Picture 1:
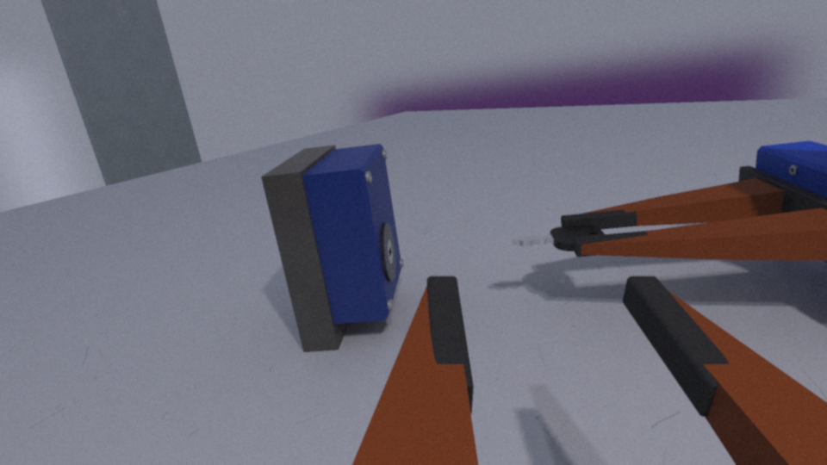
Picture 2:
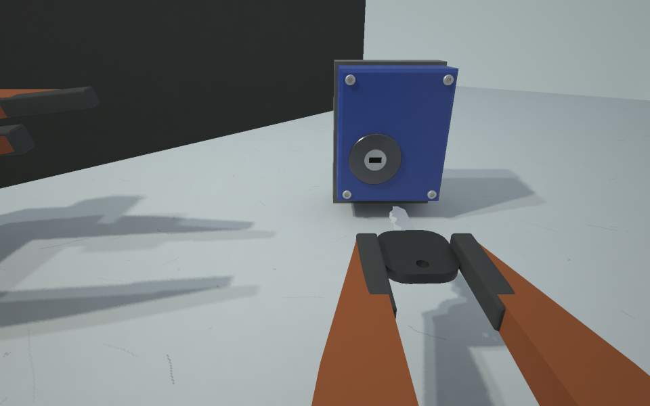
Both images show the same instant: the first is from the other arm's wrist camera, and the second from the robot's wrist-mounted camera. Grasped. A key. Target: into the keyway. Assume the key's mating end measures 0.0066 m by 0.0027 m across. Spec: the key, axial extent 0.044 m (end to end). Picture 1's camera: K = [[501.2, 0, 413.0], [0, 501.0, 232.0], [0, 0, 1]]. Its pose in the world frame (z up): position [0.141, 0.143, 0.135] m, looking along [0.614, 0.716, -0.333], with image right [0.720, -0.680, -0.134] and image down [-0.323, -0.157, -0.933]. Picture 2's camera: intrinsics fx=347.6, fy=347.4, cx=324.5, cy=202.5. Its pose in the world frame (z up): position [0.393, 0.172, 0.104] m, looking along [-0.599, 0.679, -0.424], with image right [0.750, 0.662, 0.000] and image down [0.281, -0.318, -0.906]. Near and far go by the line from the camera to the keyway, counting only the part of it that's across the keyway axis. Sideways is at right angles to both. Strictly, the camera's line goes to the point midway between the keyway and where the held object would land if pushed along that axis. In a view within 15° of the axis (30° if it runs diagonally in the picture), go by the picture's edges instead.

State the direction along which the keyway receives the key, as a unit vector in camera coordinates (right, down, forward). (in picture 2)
[0.00, -0.42, 0.91]
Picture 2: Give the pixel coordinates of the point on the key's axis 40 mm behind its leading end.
(422, 270)
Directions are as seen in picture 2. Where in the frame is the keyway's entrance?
(375, 160)
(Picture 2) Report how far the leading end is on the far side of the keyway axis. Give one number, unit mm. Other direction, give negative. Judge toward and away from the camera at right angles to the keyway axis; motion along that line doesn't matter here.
0.8
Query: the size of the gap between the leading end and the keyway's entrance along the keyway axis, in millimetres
62.4 mm
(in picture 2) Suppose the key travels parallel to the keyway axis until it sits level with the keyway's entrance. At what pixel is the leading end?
(375, 161)
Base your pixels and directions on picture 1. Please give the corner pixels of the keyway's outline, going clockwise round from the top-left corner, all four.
(390, 246), (391, 252), (389, 257), (388, 251)
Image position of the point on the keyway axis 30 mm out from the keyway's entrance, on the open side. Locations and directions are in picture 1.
(448, 246)
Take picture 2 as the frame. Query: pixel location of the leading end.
(394, 209)
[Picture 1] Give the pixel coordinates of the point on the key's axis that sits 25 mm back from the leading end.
(563, 238)
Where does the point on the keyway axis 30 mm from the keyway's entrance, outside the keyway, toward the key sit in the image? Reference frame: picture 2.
(383, 179)
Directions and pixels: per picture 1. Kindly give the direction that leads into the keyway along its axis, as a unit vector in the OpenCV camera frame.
[-0.99, 0.10, 0.13]
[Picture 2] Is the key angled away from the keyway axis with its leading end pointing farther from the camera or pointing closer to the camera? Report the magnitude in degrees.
closer, 3 degrees
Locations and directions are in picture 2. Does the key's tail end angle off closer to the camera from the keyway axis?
no
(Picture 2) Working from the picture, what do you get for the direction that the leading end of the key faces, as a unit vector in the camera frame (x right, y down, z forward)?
[-0.04, -0.46, 0.89]
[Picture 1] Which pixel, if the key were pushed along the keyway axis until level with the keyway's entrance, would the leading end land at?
(390, 253)
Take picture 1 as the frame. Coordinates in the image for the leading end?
(512, 242)
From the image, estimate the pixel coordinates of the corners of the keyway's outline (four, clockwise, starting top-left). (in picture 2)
(369, 157), (381, 157), (381, 162), (368, 162)
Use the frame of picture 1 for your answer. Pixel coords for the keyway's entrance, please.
(390, 251)
